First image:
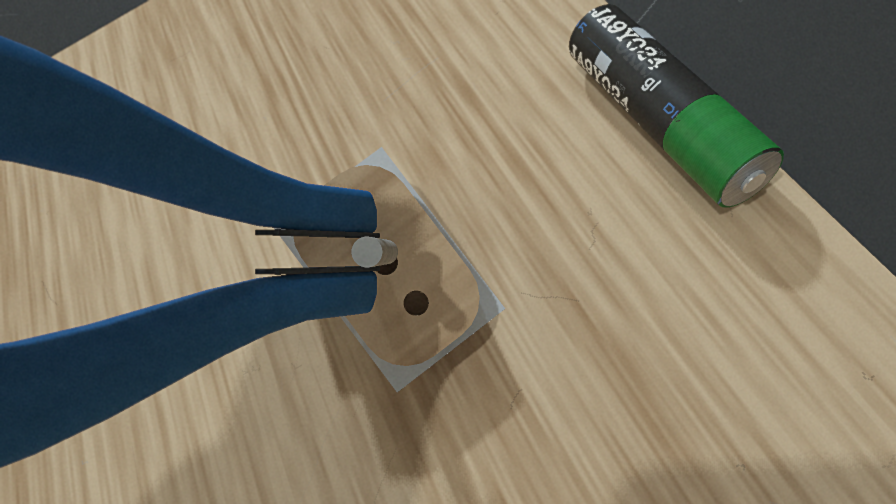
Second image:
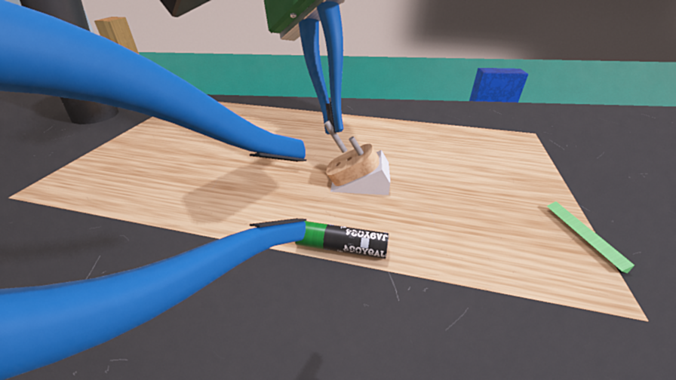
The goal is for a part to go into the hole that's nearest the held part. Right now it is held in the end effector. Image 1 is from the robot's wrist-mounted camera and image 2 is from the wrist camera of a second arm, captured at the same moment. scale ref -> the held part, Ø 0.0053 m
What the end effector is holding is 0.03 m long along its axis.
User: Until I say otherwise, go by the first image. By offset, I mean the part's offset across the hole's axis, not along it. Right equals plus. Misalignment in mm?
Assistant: 1 mm

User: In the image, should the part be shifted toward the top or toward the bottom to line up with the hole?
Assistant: Toward the bottom

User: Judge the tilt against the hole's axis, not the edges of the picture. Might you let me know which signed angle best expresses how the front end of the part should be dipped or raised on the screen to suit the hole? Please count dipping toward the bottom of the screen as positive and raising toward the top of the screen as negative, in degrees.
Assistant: +5°

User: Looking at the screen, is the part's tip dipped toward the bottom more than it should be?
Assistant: No

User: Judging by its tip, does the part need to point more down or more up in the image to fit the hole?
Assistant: down

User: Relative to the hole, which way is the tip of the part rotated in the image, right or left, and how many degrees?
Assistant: Right, 3 degrees

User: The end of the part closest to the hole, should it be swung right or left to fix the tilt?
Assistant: It should be swung left.

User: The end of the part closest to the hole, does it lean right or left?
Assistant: It leans right.
